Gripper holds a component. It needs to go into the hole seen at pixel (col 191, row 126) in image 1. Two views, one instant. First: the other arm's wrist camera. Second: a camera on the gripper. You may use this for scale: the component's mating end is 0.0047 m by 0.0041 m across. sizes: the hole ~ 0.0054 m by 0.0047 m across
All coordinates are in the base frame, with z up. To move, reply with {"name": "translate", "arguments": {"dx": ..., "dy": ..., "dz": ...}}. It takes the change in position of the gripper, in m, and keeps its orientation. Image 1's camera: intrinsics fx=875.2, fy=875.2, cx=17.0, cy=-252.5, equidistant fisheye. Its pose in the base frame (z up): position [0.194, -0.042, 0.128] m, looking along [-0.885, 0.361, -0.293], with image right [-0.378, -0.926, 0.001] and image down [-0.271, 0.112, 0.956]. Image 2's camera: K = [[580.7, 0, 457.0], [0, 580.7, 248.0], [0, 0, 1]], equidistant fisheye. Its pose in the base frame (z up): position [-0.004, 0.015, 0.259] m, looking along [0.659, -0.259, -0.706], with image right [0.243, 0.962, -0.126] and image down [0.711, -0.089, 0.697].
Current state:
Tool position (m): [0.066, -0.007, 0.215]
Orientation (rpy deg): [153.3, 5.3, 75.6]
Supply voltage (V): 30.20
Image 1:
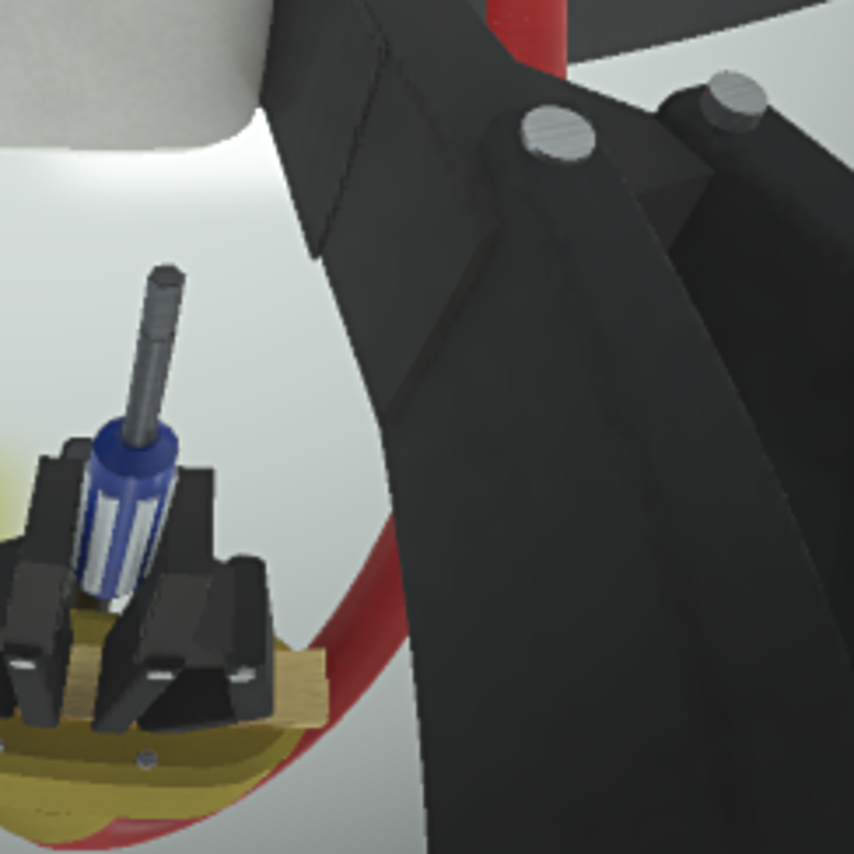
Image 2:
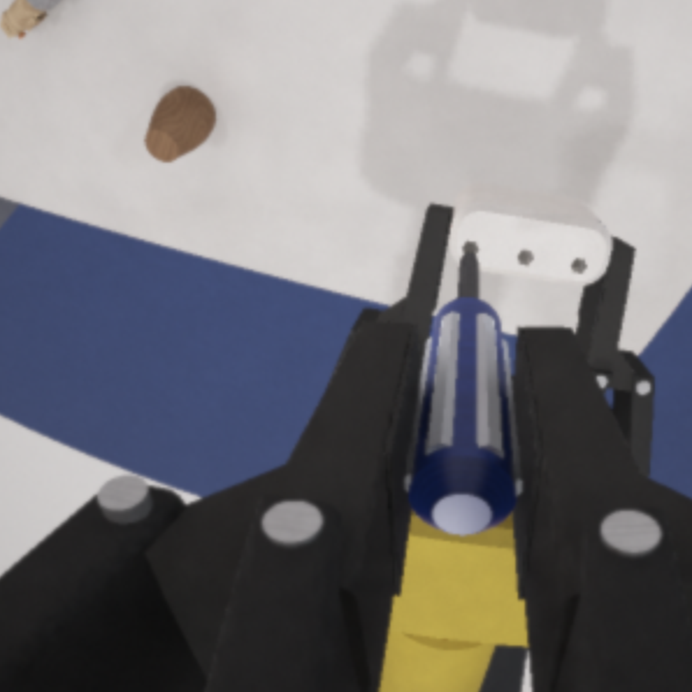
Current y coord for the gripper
-0.007

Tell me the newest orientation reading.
[153.3, 5.3, 75.6]

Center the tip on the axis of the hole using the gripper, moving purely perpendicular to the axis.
{"name": "translate", "arguments": {"dx": 0.005, "dy": -0.001, "dz": 0.003}}
